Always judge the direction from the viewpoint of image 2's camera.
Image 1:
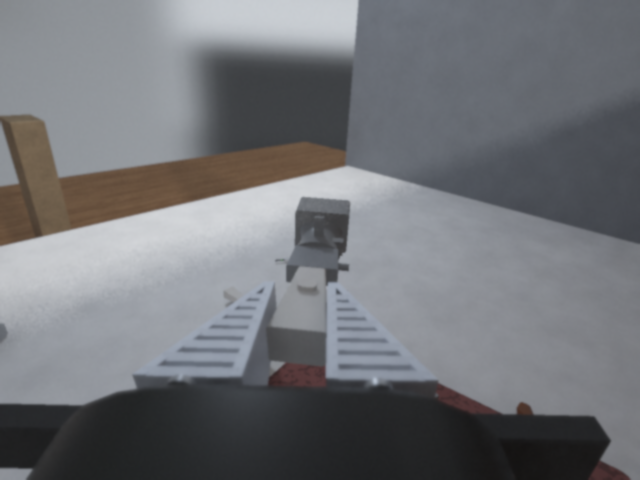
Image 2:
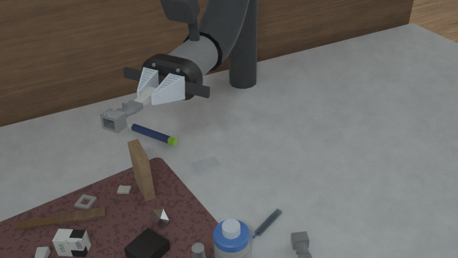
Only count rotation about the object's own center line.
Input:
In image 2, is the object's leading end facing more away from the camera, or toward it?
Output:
Toward
